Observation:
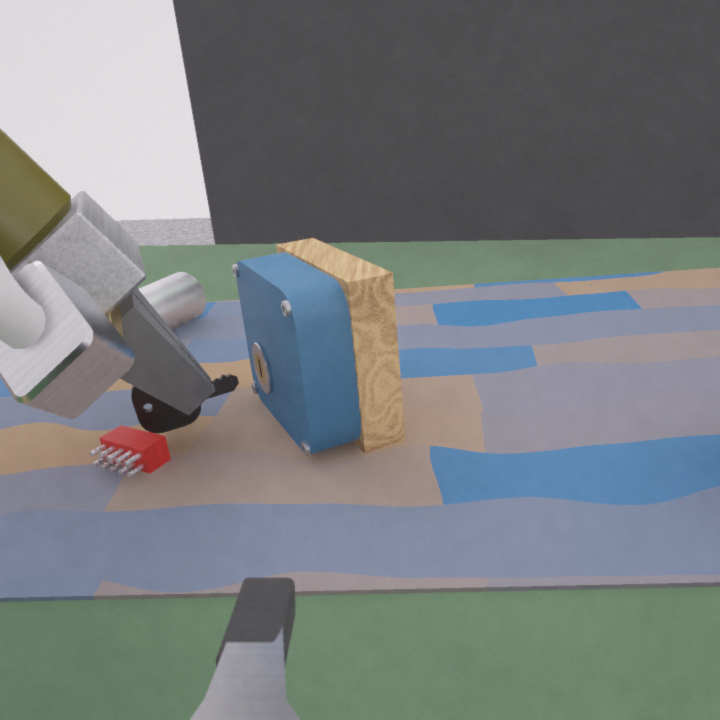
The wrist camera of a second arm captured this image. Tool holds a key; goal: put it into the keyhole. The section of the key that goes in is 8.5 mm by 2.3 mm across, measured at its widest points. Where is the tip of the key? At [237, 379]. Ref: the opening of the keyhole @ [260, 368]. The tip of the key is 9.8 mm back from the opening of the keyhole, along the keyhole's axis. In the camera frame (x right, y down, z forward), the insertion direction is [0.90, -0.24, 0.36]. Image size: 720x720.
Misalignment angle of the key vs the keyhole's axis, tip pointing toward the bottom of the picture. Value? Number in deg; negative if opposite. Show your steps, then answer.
Tip at [237, 379]
30 mm back along its center line: [170, 399]
If it were straight, that would be at [170, 396]
The difference has a component of 2.8 px toward the bottom of the picture
At about 2.32 px/mm, that's 2.8 / 2.32 = 1.2 mm
Its rear end leans asin(1.2 / 30) = 2° that way, so its tip points toward the top of the picture
Answer: -2
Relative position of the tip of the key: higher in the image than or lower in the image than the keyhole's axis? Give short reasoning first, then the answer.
Tip at [237, 379], keyhole at [260, 368]
Gap along the axis ≈ 9.8 mm
Pushed straight in, it lands at [259, 374]
Its miss has a component of 5.0 px toward the bottom of the picture
Scale that way ≈ 2.25 px/mm
Offset = 5.0 / 2.25 = 2.2 mm
Answer: lower
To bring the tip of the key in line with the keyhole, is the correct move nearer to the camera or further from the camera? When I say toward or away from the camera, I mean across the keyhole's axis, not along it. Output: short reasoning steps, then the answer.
Tip at [237, 379], keyhole at [260, 368]
Gap along the axis ≈ 9.8 mm
Pushed straight in, it lands at [259, 374]
Its miss has a component of 2.8 px further from the camera
Scale that way ≈ 0.5 px/mm
Offset = 2.8 / 0.5 = 5.6 mm
Answer: nearer
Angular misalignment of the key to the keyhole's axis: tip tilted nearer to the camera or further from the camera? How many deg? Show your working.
If it were straight, the key would be seen about 79° from end-on
It's seen about 86° from end-on
Its rear end leans 86 - 79 = 7° further from the camera, so its tip points nearer to the camera
Answer: 7 degrees nearer
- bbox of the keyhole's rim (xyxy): [258, 358, 262, 378]
